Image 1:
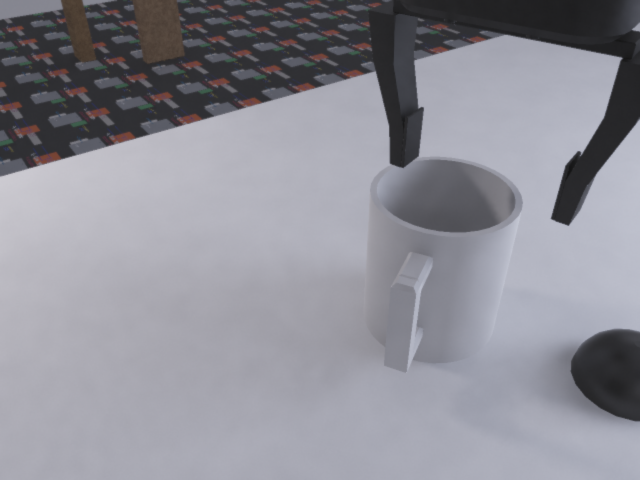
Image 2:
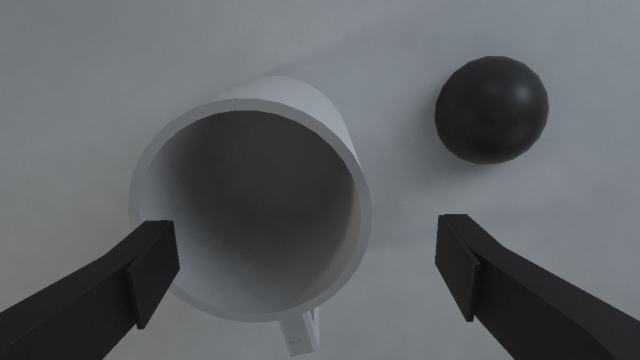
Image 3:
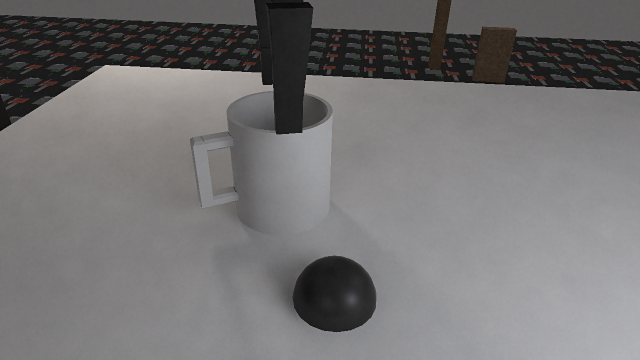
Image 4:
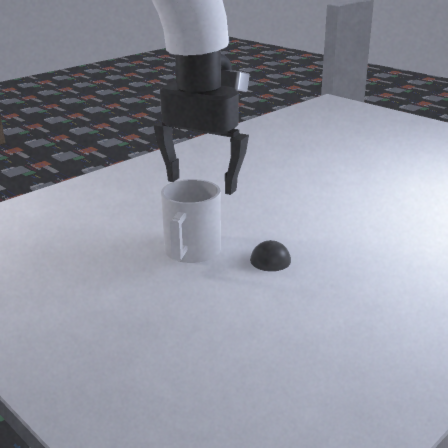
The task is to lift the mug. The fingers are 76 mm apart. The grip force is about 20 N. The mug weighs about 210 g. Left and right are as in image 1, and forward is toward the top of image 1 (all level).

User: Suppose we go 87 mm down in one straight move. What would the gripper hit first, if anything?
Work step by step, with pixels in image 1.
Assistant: Path of the gripper's tip: [479, 185] to [455, 315]
Height above the table: 98 mm to 11 mm
After 41 mm, a finger hits the mug at [379, 180].
Answer: The mug
